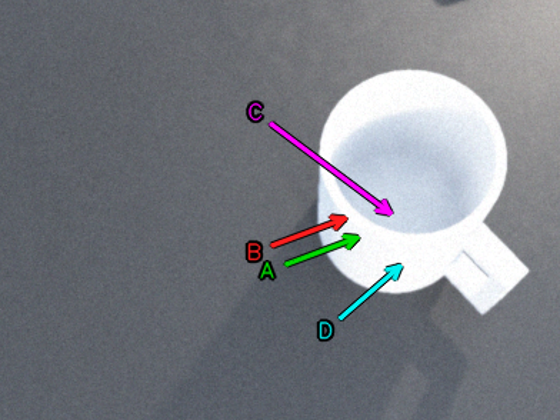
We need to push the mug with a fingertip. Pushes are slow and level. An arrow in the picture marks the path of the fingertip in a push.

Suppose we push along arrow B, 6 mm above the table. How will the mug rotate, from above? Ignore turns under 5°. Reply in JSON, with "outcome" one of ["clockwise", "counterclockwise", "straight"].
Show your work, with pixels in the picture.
The push goes from (272, 245) to (344, 218).
In the picture, it goes mostly right.
The center of mass is at (409, 204). Projected to the push's height, it's at (402, 224).
The push's line passes above the center of mass.
Pushing right, above the center of mass, turns it clockwise.
Answer: {"outcome": "clockwise"}
